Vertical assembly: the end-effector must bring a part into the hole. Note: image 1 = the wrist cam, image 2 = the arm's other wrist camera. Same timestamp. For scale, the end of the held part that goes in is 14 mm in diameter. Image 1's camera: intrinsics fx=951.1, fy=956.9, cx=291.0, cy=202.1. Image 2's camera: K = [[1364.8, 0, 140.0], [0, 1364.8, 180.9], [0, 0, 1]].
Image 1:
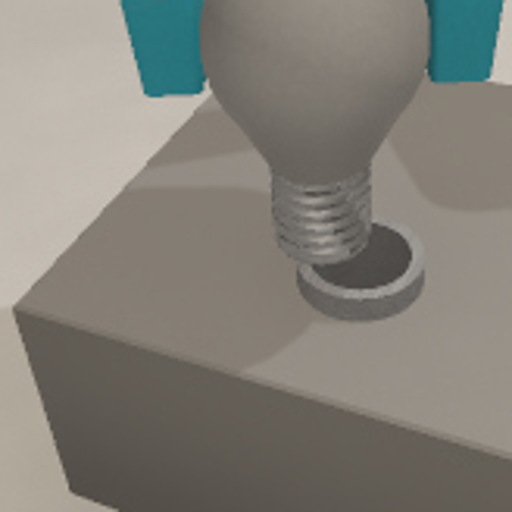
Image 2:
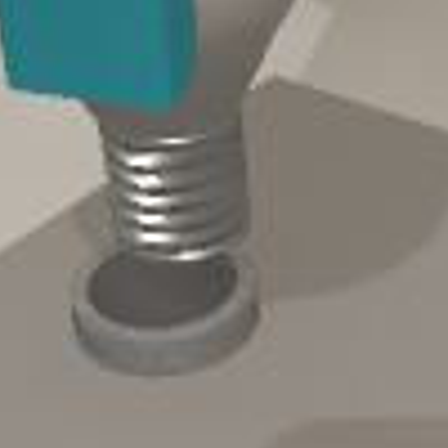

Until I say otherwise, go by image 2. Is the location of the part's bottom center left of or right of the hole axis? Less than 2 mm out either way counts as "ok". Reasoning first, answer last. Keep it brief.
Bottom at (183, 226), hole at (161, 281)
Gap along the axis ≈ 3.2 mm
Pushed straight in, it lands at (186, 252)
Its miss has a component of 28.2 px right
Scale that way ≈ 10.1 px/mm
Offset = 28.2 / 10.1 = 2.8 mm
Answer: right
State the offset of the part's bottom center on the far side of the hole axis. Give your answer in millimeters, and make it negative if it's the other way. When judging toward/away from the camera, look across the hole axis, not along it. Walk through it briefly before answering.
Image 2: bottom at (183, 226), hole at (161, 281)
Image 1: bottom at (322, 235), hole at (360, 254)
Let g be the gap along the axis, d the offset away from image 2's camera, and s the offset to the right in image 2
s ≈ 2.8 mm
In image 2 it looks 5.2 mm out along the axis: 0.81 g + 0.59 d - 0.01 s = 5.2
In image 1 it looks -5.2 mm across the axis (right is positive): -0.9 d - 0.44 s = -5.2
Solving: g = 3.2 mm, d = 4.4 mm
Answer: 4.4
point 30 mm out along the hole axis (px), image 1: (357, 69)
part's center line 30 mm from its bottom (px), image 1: (314, 45)
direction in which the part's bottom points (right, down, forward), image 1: [0.05, 0.79, 0.61]
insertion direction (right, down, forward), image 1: [0.05, 0.79, 0.61]
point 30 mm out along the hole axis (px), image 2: (123, 2)
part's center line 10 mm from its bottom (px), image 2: (172, 139)
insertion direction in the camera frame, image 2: [0.12, 0.84, 0.53]
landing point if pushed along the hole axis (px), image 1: (323, 252)
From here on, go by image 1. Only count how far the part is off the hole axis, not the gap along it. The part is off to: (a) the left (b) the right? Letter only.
a
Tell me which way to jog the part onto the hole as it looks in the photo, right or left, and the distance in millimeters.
Right, 5.2 millimeters
